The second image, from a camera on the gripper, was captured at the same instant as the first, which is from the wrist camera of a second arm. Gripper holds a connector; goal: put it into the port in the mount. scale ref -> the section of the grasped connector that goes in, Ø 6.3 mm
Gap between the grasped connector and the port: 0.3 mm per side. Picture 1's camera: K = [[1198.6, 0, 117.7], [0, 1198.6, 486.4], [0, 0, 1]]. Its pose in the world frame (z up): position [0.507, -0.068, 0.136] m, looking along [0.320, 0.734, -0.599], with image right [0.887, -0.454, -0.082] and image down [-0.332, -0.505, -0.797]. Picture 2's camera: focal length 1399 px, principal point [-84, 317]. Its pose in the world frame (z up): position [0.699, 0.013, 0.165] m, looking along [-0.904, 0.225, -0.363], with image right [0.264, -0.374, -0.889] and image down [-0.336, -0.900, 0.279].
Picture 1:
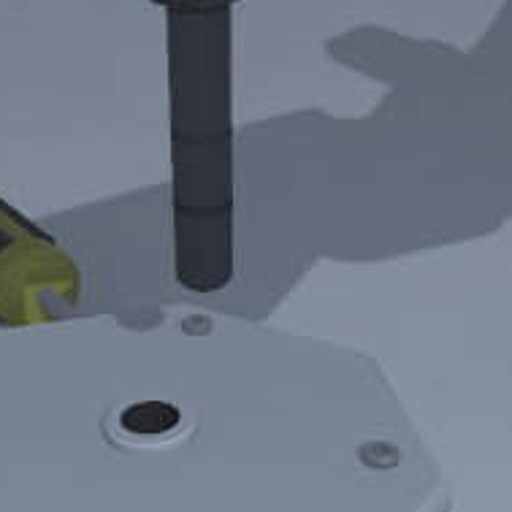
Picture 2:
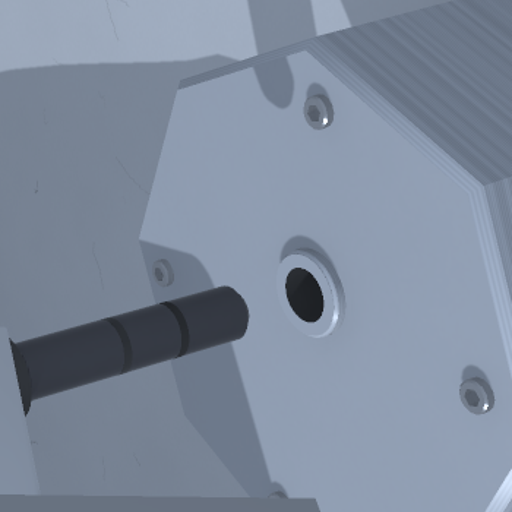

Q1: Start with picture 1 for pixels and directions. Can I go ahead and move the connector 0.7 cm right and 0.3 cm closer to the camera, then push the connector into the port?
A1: No. That move goes the wrong way. Swing the connector's tail end 3° closer to the camera, pivoting on its tip. Move the connector 0.7 cm left and 0.3 cm closer to the camera. Then slide it straight in.
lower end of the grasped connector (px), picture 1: [204, 283]
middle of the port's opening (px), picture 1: [150, 417]
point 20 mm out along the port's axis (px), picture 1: [137, 260]
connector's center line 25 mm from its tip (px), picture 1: [199, 49]
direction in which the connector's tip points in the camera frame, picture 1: [0.06, 0.83, 0.56]
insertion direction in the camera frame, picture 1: [0.08, 0.80, 0.60]
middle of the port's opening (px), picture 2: [304, 295]
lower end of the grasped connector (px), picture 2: [236, 310]
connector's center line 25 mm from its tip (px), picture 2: [48, 364]
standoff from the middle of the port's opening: 1.5 cm
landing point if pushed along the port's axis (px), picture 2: [340, 275]
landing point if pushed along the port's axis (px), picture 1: [209, 398]
